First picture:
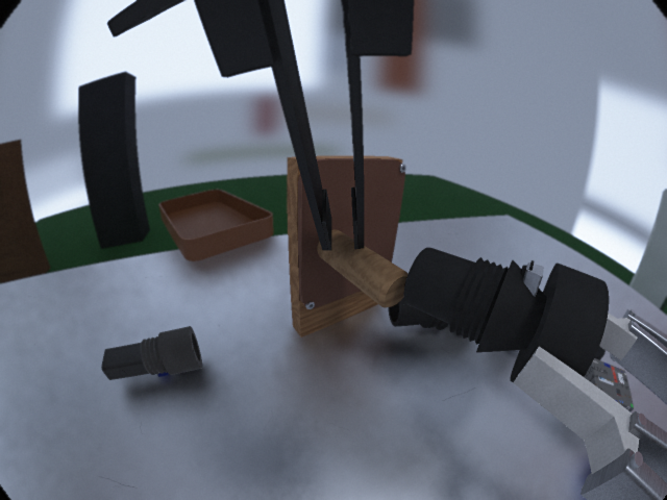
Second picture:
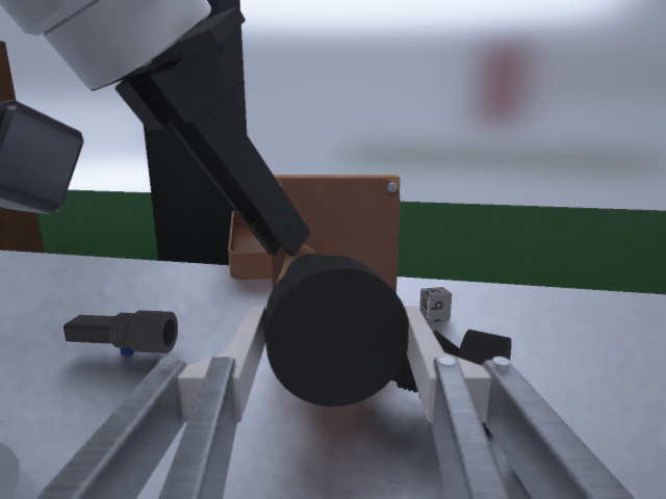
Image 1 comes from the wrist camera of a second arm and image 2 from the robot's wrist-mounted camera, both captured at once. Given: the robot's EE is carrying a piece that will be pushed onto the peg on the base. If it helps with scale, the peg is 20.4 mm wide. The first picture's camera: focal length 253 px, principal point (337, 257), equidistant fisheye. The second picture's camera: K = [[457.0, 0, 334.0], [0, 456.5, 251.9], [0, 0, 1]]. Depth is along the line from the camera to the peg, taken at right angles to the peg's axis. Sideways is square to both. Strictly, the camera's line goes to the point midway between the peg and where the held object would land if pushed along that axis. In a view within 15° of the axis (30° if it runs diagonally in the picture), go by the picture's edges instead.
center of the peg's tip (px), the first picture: (397, 291)
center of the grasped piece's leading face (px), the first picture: (420, 276)
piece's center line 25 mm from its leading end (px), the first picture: (468, 295)
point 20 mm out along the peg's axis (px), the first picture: (429, 314)
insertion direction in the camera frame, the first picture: [-0.57, -0.42, 0.71]
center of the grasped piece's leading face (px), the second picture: (312, 280)
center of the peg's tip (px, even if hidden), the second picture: (294, 291)
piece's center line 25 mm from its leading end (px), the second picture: (318, 294)
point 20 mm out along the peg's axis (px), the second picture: (290, 306)
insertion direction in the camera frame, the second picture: [0.00, -0.28, 0.96]
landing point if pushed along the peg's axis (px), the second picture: (312, 278)
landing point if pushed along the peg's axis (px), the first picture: (413, 272)

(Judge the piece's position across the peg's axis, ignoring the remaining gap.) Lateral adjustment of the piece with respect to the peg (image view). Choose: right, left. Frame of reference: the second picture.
Left

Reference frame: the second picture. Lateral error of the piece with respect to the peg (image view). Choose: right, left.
Right

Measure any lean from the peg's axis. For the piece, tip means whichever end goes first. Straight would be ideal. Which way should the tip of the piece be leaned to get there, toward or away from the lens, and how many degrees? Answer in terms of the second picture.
Toward the lens, 7°

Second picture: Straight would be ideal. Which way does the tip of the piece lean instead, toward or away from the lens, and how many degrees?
Away from the lens, 7°

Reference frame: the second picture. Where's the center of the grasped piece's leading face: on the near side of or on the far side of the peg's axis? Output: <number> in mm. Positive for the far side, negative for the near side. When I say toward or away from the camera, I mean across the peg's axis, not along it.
-9.2

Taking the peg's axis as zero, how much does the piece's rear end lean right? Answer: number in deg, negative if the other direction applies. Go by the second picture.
+8

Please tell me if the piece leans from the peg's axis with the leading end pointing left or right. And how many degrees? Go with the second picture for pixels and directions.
8° left

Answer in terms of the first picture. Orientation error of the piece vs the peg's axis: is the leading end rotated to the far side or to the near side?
near side

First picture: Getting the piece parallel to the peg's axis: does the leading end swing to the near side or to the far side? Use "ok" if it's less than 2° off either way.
far side

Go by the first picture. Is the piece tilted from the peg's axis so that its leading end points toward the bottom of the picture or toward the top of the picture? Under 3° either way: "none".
down
